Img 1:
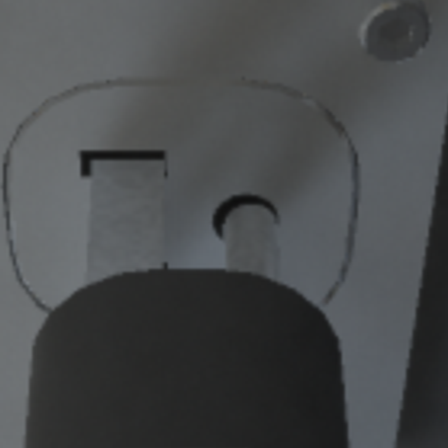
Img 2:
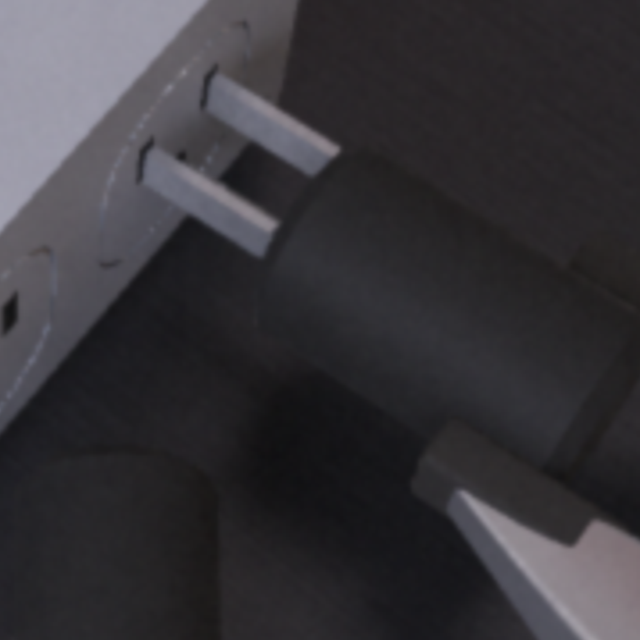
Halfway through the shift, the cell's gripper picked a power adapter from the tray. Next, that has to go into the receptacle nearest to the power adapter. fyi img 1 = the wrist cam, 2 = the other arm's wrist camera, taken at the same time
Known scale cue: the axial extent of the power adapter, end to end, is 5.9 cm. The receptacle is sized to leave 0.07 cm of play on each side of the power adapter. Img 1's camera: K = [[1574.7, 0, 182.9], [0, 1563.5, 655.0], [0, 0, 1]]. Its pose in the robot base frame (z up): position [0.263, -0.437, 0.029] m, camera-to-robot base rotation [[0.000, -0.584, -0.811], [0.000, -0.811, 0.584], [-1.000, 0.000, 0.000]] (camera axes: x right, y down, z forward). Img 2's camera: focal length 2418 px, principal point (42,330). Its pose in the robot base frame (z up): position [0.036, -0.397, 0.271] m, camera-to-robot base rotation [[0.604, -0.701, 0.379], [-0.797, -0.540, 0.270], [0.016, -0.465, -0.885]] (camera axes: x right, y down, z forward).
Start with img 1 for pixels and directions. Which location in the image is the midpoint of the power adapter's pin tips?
(186,222)
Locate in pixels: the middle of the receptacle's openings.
(181,221)
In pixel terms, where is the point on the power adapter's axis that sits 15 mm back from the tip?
(186,334)
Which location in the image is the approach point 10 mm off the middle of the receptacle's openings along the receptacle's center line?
(181,294)
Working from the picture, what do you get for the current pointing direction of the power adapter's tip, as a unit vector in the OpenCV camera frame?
[0.00, -0.81, 0.58]
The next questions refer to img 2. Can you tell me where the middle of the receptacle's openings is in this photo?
(174,146)
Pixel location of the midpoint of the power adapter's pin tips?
(175,149)
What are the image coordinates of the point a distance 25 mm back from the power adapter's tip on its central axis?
(351,261)
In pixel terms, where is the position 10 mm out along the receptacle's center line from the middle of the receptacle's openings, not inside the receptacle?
(243,190)
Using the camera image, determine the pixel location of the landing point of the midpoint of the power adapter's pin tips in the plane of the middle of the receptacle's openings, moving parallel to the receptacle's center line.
(174,148)
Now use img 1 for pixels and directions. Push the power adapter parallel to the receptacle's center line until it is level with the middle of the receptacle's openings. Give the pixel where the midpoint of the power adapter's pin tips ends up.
(186,220)
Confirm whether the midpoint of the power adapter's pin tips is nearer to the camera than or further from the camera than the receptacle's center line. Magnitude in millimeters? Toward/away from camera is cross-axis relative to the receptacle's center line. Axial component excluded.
0.0 mm
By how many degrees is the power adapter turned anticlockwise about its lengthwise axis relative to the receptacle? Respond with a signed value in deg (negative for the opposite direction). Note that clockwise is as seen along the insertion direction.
0
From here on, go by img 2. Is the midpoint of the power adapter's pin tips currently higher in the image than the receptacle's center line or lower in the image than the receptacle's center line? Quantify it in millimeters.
0.2 mm lower
